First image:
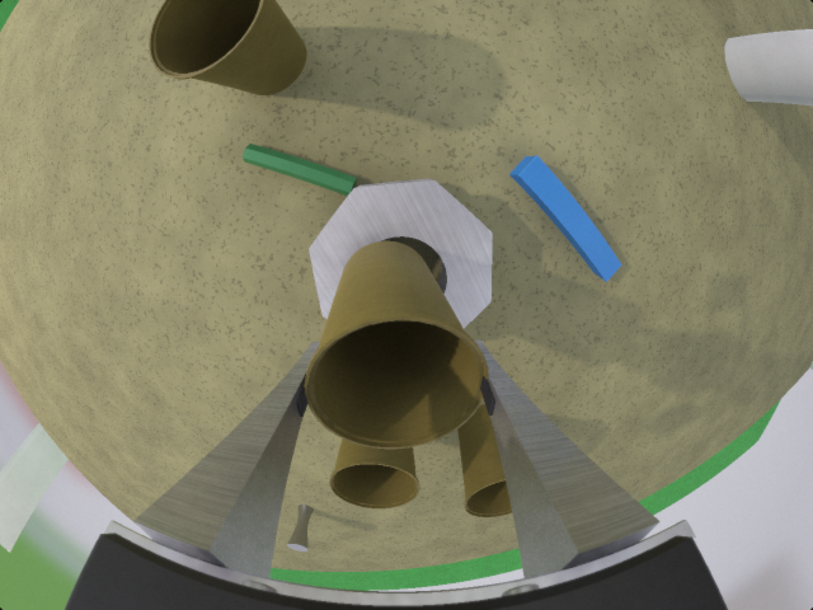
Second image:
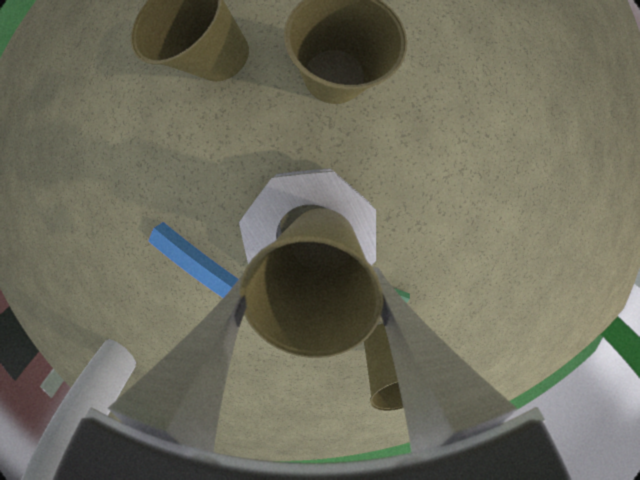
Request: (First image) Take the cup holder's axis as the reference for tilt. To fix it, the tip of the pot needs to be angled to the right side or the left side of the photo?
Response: It needs to be angled to the right side.
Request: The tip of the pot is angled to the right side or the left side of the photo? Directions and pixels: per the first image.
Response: It is angled to the left side.
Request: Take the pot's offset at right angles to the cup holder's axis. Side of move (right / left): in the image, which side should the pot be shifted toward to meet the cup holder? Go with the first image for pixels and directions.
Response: Right
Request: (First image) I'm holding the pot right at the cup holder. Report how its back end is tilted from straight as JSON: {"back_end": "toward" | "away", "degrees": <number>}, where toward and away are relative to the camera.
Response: {"back_end": "away", "degrees": 4.1}
